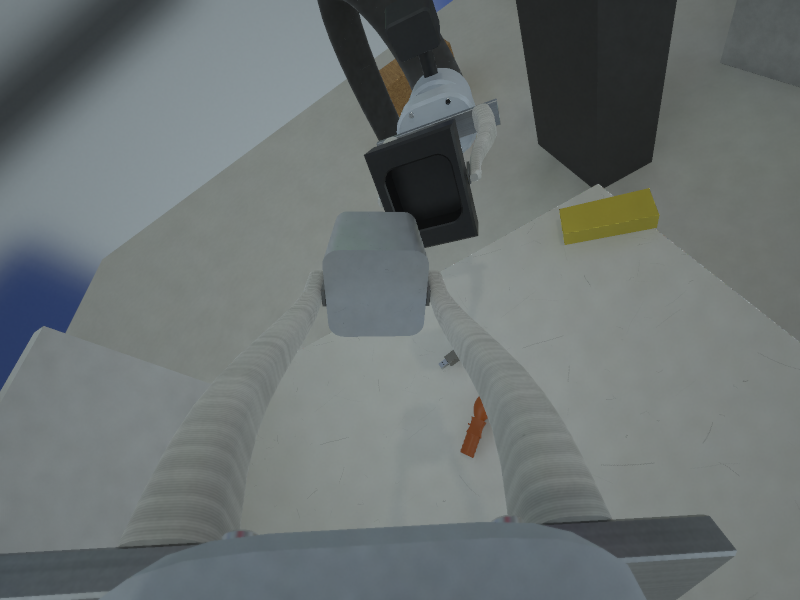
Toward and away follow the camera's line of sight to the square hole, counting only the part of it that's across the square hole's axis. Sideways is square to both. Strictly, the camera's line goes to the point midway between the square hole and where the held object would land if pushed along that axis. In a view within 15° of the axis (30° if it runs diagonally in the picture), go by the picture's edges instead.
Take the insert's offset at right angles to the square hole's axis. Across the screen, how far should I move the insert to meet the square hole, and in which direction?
10.3 mm to the right
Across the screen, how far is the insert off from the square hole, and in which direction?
10.3 mm to the left
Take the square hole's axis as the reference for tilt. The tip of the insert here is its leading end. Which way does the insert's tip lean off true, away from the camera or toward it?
Away
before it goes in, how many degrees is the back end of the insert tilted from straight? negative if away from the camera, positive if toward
+10.3°
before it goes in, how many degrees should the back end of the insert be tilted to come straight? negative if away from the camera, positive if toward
-10.3°
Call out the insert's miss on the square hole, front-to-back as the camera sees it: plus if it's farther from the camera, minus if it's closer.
+11.7 mm
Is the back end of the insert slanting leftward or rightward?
It slants rightward.
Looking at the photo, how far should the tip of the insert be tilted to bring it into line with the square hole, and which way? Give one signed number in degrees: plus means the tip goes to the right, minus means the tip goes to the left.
12.0°
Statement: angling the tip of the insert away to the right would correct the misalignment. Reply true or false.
true
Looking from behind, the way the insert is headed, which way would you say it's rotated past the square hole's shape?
Clockwise.
